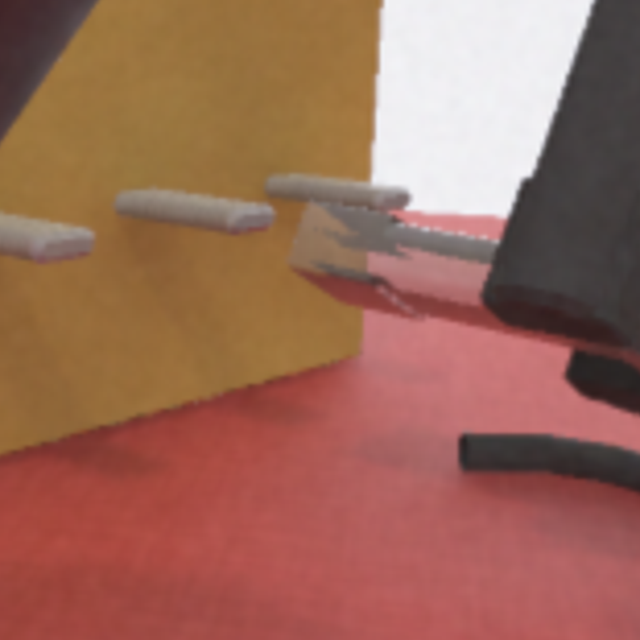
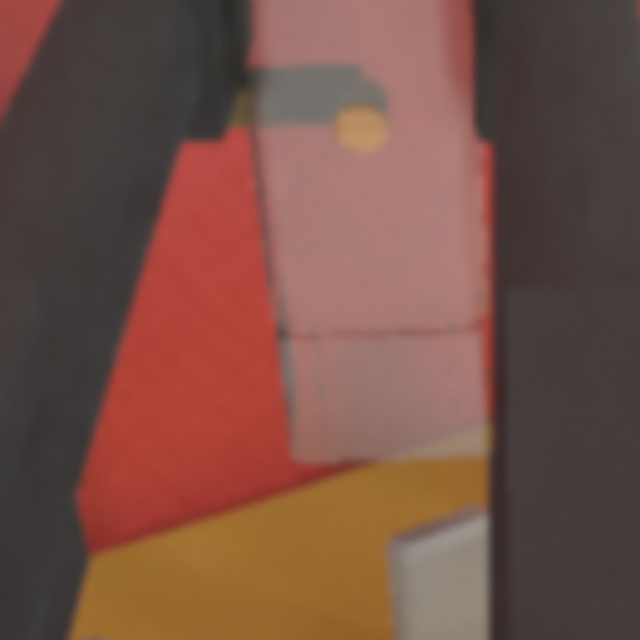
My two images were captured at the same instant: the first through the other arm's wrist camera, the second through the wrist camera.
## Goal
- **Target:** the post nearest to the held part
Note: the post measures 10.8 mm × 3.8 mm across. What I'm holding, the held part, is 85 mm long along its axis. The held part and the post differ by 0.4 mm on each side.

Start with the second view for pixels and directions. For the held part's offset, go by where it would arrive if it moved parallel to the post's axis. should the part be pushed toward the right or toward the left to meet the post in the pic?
toward the right

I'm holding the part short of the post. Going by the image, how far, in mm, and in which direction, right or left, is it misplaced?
4.1 mm, left

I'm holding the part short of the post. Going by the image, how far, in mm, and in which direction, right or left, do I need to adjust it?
4.1 mm, right

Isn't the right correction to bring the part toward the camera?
Yes

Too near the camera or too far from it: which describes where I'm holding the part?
Too far from it.

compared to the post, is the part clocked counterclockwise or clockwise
clockwise

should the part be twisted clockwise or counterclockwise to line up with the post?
counterclockwise

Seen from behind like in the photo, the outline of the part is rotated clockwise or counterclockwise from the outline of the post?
clockwise
